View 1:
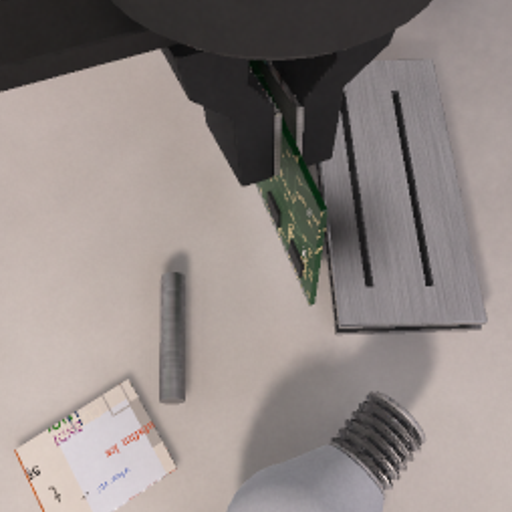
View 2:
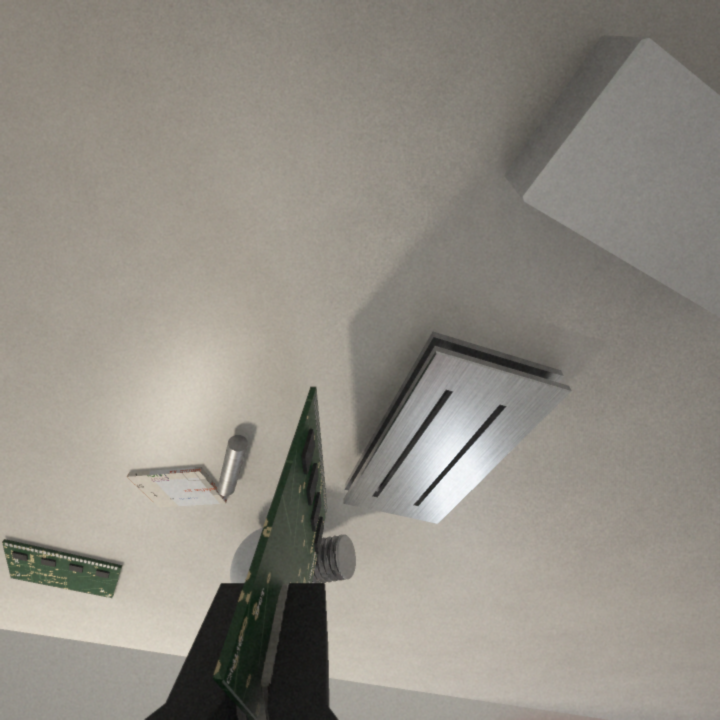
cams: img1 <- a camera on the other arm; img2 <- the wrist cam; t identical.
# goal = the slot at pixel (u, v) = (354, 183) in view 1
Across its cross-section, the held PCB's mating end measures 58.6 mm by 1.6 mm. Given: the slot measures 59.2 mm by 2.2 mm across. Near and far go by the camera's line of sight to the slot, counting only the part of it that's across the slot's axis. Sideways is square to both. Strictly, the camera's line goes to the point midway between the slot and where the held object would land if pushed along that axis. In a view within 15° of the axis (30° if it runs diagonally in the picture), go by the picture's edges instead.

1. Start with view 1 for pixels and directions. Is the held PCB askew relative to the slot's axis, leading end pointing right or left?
Right
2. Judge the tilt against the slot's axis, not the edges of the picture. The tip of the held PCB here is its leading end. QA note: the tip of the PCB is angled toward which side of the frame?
Right
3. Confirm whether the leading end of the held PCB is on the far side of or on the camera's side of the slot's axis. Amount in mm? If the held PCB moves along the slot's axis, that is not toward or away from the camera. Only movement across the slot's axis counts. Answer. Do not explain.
Camera's side, 16.7 mm
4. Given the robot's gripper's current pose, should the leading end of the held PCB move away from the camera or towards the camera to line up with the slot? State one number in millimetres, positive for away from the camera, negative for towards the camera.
16.7
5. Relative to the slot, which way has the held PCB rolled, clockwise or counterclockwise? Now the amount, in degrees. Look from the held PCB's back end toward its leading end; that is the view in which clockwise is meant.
Counterclockwise, 18°
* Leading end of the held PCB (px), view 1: [267, 205]
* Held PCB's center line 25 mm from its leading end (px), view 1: [267, 165]
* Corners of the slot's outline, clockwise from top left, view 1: [338, 92], [345, 92], [373, 286], [365, 286]
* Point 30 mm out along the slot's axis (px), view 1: [374, 135]
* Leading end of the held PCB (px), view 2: [320, 455]
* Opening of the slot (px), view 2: [406, 451]
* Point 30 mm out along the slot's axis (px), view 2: [411, 549]
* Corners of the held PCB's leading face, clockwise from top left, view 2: [310, 388], [316, 388], [327, 505], [323, 505]
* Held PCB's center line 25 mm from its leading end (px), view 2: [300, 534]
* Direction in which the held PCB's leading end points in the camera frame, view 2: [0.13, -0.62, 0.77]
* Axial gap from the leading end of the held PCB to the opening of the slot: 3.5 mm
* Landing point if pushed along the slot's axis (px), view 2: [321, 446]
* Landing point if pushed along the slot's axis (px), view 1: [266, 210]
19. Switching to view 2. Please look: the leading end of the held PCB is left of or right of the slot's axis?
Left
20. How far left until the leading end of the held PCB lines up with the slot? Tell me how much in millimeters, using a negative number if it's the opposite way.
-26.7
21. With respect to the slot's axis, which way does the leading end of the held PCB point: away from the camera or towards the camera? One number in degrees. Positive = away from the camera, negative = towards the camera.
2
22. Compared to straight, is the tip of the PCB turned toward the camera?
No
